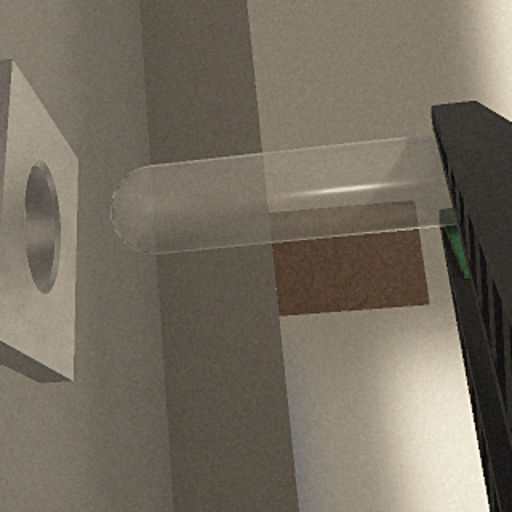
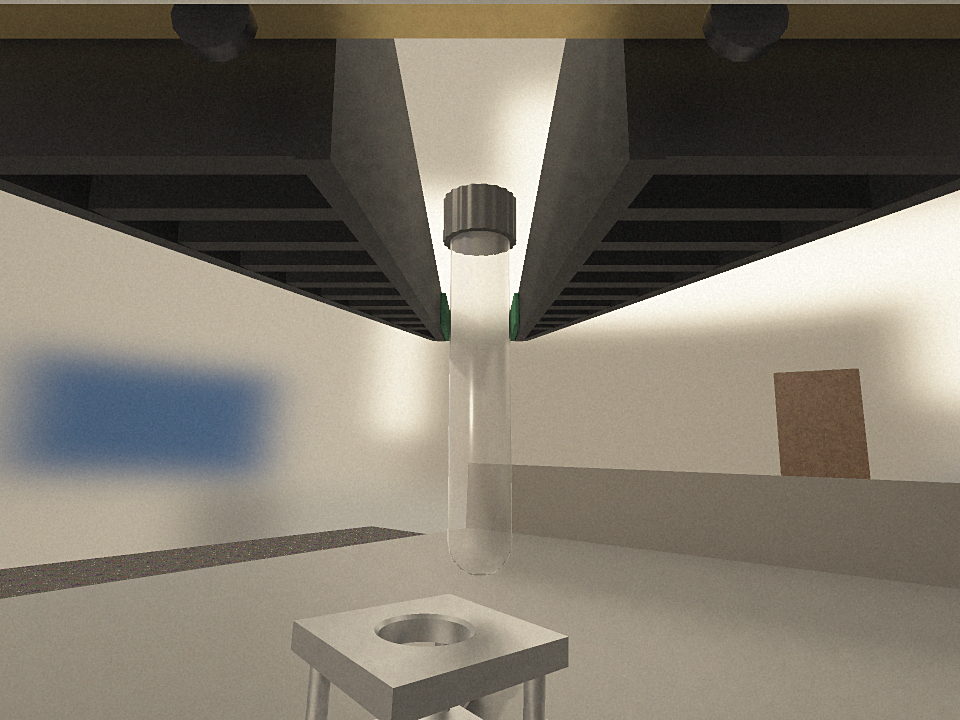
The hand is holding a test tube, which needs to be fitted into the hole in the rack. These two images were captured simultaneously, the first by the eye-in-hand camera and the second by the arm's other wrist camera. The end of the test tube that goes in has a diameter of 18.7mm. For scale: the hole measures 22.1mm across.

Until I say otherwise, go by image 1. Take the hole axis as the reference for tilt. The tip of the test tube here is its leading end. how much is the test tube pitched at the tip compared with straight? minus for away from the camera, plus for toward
-2°
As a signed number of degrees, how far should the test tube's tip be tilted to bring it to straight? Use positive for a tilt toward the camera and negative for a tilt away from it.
+2°
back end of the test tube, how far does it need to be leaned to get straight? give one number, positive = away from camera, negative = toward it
+2°
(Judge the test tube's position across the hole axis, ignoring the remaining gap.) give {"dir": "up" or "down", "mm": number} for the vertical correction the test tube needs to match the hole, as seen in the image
{"dir": "down", "mm": 1}
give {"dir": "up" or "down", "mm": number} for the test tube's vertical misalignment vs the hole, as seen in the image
{"dir": "up", "mm": 1}
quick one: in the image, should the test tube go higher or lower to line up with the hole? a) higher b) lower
b
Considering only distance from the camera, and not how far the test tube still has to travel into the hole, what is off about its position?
It is too far from the camera
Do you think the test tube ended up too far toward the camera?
No
